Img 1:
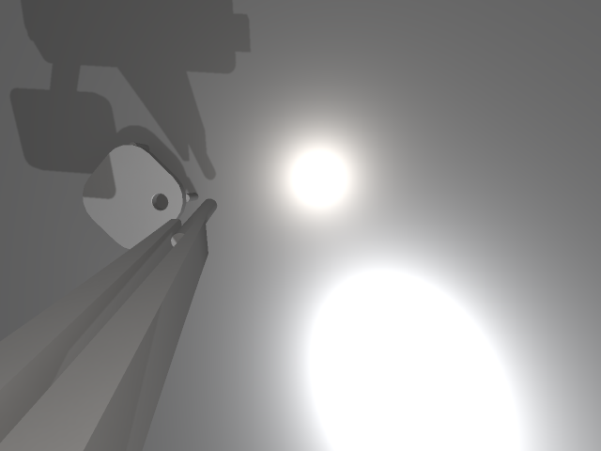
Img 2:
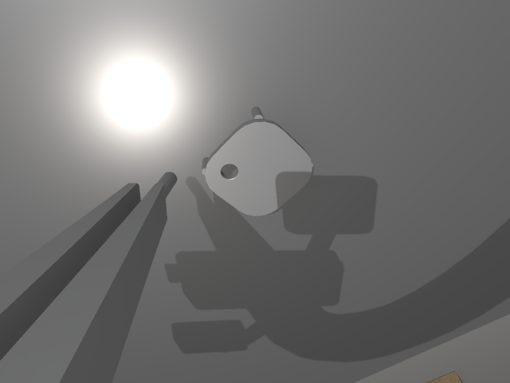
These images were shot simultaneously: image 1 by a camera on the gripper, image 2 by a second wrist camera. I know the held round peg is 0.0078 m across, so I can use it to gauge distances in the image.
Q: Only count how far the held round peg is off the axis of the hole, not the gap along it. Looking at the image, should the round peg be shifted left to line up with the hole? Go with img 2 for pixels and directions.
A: No

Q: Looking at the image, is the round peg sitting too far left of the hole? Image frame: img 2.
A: Yes

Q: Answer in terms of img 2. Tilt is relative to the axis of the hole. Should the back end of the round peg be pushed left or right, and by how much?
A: Right, 7°

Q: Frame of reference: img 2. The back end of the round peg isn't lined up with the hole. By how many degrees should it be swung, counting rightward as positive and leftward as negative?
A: +7°

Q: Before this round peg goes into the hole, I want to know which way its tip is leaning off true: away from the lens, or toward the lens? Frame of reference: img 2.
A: Away from the lens

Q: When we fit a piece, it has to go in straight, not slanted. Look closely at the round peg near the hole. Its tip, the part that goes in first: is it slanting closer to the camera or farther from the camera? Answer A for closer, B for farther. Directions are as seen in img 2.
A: B

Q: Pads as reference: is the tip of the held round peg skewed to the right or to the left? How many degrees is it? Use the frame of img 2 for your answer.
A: 0 deg
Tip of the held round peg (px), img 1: (210, 205)
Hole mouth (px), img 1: (159, 201)
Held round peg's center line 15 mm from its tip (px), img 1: (203, 214)
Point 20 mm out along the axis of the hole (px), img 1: (140, 204)
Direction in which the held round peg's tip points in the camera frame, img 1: [-0.01, -0.34, 0.94]
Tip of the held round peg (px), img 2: (170, 178)
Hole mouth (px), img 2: (229, 171)
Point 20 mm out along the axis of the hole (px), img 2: (231, 191)
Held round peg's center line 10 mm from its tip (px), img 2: (165, 184)
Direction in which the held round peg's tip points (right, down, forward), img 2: [-0.01, -0.34, 0.94]
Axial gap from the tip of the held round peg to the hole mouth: 6 mm
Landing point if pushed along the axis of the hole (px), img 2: (171, 173)
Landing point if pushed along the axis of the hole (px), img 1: (213, 204)
